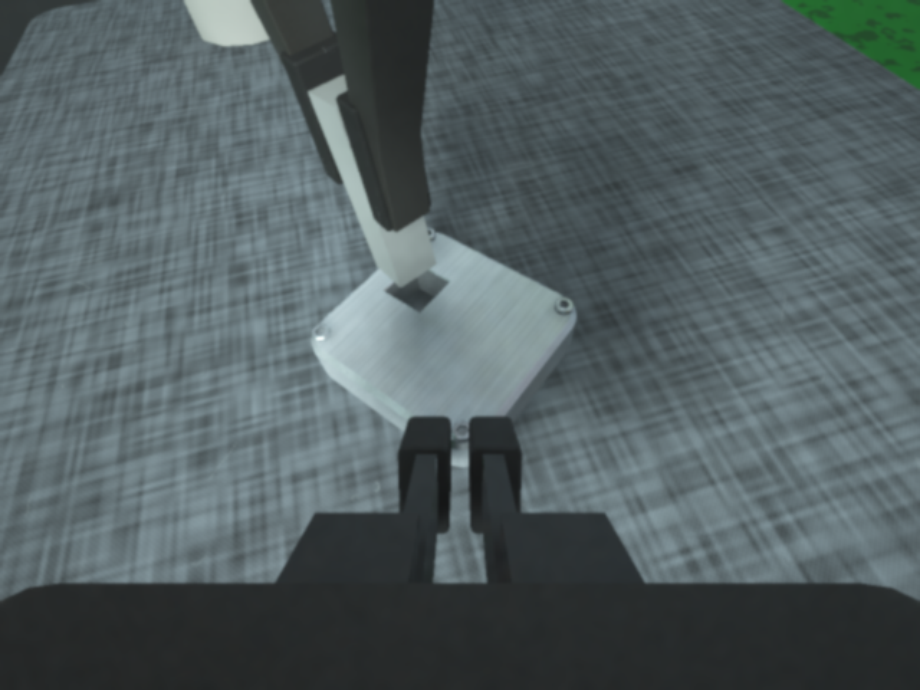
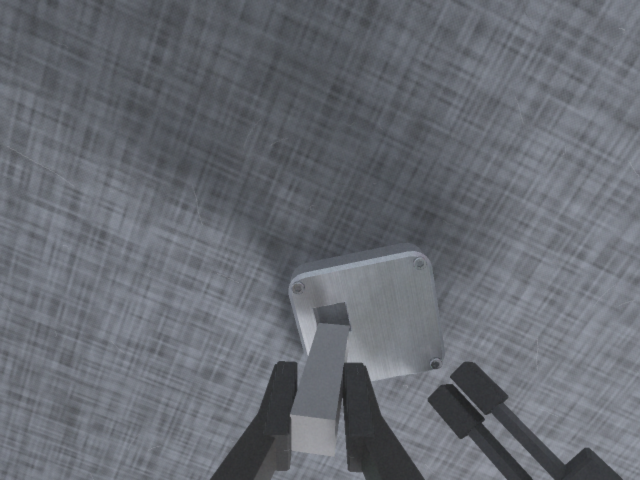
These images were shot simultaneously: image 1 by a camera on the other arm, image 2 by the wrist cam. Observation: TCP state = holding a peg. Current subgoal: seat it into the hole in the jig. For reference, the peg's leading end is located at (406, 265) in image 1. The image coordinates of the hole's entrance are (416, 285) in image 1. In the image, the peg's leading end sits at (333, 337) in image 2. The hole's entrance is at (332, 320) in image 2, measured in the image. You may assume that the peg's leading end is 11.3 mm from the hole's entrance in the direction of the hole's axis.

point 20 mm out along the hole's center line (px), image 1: (407, 240)
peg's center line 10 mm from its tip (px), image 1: (397, 239)
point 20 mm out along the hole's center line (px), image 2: (332, 344)
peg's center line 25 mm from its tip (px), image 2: (325, 375)
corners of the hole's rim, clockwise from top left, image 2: (312, 308), (344, 302), (351, 331), (319, 337)
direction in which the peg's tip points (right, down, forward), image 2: [0.15, -0.28, 0.95]
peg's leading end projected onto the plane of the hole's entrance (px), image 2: (333, 324)
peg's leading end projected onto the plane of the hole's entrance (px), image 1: (412, 290)

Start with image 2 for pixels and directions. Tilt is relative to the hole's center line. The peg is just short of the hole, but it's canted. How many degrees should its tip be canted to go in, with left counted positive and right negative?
+8°

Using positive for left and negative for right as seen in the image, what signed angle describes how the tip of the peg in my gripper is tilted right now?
-8°

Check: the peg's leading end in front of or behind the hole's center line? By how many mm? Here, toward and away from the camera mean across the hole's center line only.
2 mm behind

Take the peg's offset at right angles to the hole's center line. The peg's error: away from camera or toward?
Away from the camera.

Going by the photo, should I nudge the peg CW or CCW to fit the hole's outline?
Nudge it 13° CCW.

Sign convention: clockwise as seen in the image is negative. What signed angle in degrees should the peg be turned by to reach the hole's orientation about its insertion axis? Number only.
13

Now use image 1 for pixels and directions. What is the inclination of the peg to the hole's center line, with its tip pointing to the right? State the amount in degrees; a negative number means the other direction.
+5

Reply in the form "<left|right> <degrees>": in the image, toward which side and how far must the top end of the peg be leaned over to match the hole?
right 5
